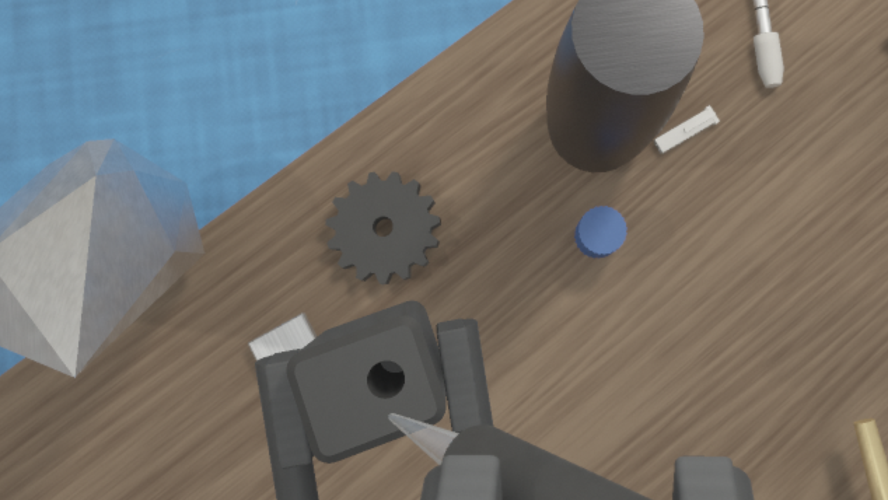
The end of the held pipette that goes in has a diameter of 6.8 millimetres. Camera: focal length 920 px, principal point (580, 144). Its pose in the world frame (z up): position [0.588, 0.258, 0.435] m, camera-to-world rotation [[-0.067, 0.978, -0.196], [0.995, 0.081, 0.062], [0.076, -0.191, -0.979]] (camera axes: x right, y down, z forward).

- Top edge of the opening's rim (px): (386, 360)
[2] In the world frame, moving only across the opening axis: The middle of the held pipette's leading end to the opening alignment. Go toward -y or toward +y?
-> -y
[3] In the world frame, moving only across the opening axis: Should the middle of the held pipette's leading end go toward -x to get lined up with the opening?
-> Yes
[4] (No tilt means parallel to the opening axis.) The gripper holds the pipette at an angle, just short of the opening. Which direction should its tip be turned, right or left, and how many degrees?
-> Right, 22 degrees
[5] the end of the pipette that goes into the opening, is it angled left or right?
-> left
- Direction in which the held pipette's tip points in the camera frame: [-0.51, 0.07, 0.86]
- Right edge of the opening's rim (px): (405, 379)
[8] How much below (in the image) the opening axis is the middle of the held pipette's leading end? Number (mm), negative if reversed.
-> 2.4
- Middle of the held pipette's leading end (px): (391, 416)
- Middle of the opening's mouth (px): (385, 379)
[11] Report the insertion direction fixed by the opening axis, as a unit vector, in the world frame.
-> [-0.09, -0.07, -0.99]
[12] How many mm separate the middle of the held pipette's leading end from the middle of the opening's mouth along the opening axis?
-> Unclear when looking along the axis: about 16 to 38 mm. A side view would settle it.
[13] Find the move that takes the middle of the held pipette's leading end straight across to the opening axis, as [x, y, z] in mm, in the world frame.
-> [-2.1, -3.1, 0.4]
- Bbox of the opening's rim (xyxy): [366, 360, 404, 398]
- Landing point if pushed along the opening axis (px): (399, 390)
